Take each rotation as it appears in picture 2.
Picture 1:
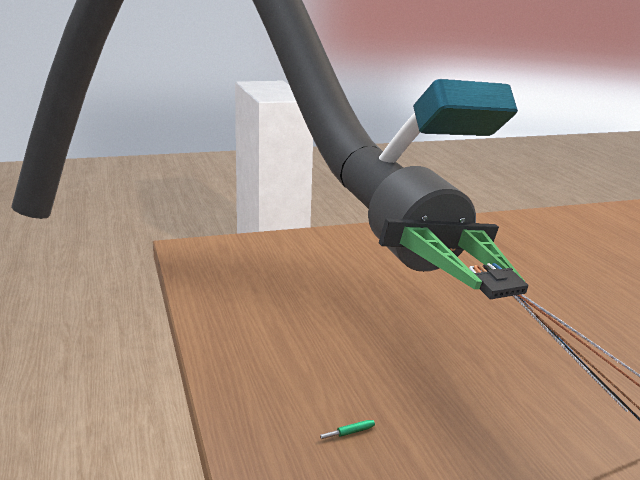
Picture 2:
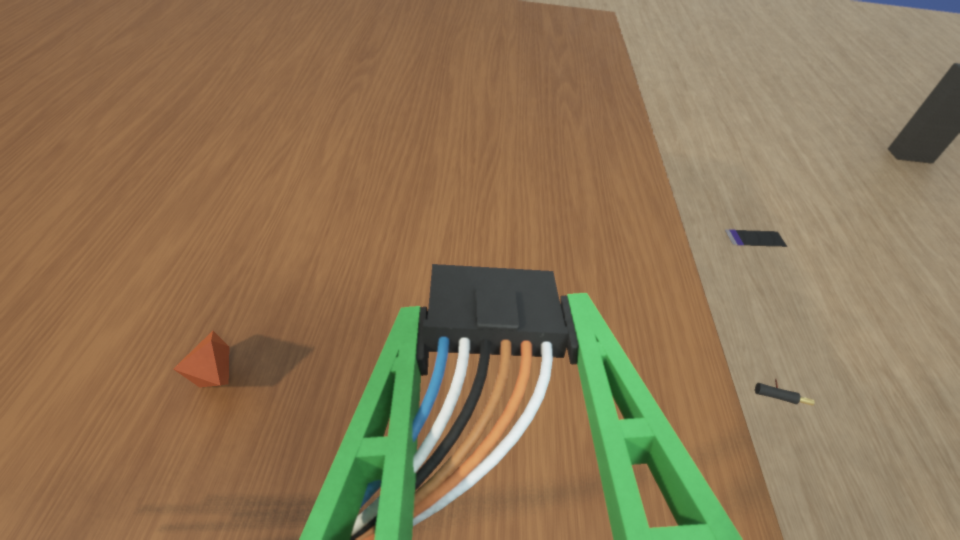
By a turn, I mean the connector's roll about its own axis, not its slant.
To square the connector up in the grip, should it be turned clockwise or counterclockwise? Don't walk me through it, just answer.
Counterclockwise
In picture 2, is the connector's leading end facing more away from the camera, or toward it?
Away
